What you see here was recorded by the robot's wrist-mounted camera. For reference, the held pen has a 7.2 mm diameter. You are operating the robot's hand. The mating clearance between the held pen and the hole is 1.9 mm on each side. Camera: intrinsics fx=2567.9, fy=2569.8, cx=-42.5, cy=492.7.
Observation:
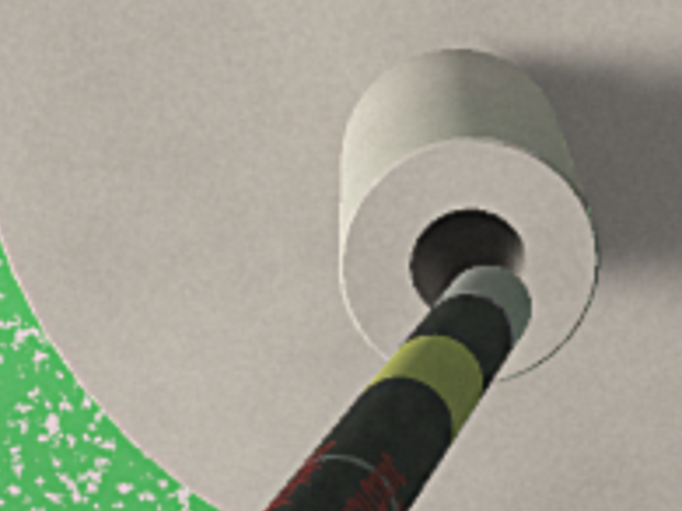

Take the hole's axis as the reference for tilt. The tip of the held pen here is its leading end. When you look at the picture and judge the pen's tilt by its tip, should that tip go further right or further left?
The tip should go further left.
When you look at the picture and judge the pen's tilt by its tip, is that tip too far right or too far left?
The tip is too far right.
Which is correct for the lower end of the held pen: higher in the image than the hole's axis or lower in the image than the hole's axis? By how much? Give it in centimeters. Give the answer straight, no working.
Higher, 0.40 cm
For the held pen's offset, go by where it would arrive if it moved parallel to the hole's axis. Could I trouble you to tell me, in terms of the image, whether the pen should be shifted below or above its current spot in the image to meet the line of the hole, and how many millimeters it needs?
Below, 4.0 mm
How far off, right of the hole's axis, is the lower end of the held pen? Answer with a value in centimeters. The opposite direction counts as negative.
0.04
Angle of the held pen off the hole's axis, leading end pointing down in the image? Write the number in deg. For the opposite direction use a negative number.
3
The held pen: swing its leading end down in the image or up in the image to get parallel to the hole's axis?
Up
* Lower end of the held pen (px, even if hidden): (490, 305)
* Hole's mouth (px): (468, 265)
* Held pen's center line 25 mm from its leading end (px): (441, 371)
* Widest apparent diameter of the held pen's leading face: 62 px
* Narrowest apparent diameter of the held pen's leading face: 60 px
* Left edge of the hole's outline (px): (409, 262)
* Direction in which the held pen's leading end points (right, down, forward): [0.33, -0.27, 0.90]
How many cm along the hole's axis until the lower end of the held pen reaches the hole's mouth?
Unclear from nearly end-on: roughly 2.30 to 5.00 cm. A look from the side would help.
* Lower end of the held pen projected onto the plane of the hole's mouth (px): (475, 224)
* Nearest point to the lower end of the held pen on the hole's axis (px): (481, 350)
